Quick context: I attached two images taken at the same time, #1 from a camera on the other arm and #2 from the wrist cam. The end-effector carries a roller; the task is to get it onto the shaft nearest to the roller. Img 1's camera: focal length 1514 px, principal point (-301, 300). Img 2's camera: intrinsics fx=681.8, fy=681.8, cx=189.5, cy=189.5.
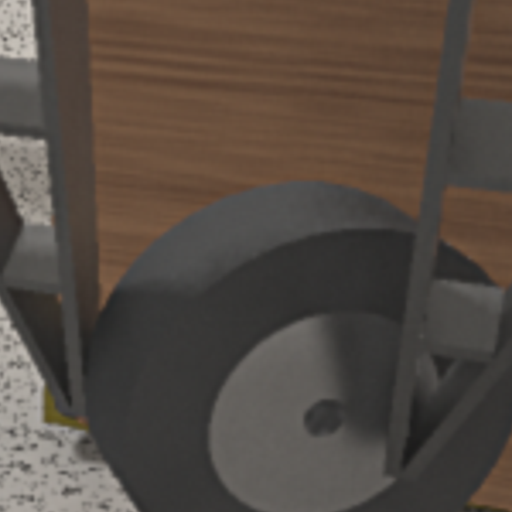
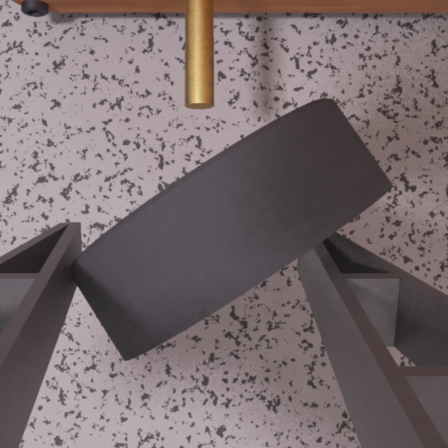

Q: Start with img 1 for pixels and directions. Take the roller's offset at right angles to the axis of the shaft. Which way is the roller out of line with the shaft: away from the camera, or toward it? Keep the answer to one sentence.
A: It is out of line toward the camera.
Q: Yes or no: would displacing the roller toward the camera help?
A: No
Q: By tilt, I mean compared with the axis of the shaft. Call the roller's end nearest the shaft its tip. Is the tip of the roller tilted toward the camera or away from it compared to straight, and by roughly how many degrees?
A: Away from the camera, 9°
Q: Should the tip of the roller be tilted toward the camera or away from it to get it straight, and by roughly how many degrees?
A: Toward the camera, 9°
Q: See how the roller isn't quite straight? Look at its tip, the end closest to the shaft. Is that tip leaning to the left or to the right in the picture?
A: Left
